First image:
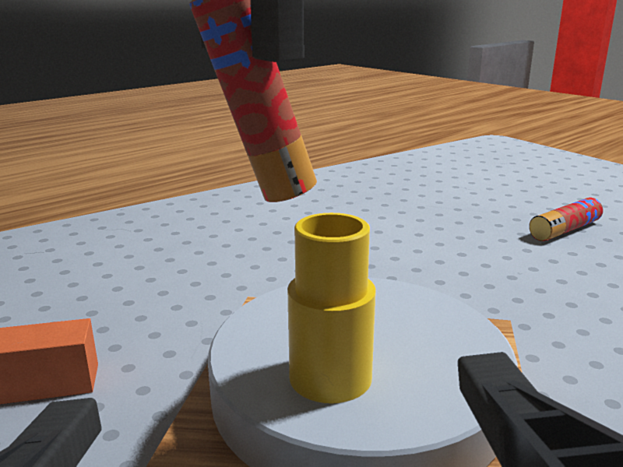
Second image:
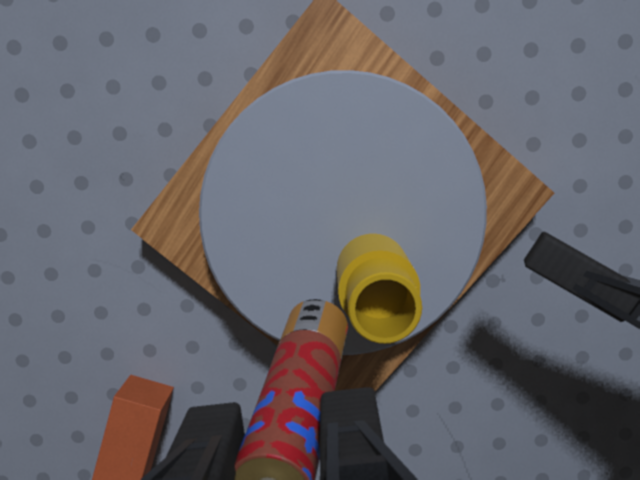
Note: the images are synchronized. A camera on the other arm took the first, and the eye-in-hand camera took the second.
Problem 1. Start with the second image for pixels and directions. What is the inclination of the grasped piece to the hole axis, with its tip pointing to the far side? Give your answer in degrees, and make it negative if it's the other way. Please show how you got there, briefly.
Tip at (318, 324)
30 mm back along its center line: (293, 408)
If it were straight, that would be at (316, 372)
The difference has a component of 35.9 px to the far side
At about 4.86 px/mm, that's 35.9 / 4.86 = 7.4 mm
Its rear end leans asin(7.4 / 30) = 14° that way, so its tip points to the near side
So: -14
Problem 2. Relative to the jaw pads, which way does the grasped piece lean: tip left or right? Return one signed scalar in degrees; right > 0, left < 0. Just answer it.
11
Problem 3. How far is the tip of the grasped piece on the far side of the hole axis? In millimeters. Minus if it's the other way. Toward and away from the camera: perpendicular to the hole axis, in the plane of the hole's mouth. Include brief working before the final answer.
The second image: tip at (318, 324), hole at (385, 308)
The first image: tip at (291, 191), hole at (332, 225)
Let g be the gap along the axis, d the offset away from the second image's camera, and s the offset to the right in the second image
s ≈ -16.5 mm
In the second image it looks -1.4 mm out along the axis: 0.3 g + 0.94 d + 0.17 s = -1.4
In the first image it looks 8.7 mm out along the axis: 0.93 g - 0.24 d - 0.29 s = 8.7
Solving: g = 4.2 mm, d = 0.1 mm
So: 0.1
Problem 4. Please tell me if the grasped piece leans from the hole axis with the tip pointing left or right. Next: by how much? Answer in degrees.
right, 11°
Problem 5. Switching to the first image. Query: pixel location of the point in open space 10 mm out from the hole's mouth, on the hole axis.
(332, 185)
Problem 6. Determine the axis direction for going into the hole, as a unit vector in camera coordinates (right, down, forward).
[0.00, 0.92, 0.39]
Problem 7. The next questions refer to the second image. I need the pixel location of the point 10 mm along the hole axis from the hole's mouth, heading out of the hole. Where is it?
(389, 321)
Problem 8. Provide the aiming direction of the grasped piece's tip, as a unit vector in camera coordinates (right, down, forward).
[0.16, -0.44, 0.88]
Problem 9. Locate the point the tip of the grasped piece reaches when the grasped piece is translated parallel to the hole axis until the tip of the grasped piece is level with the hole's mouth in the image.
(318, 318)
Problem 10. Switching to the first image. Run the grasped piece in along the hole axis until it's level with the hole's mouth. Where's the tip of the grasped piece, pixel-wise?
(291, 206)
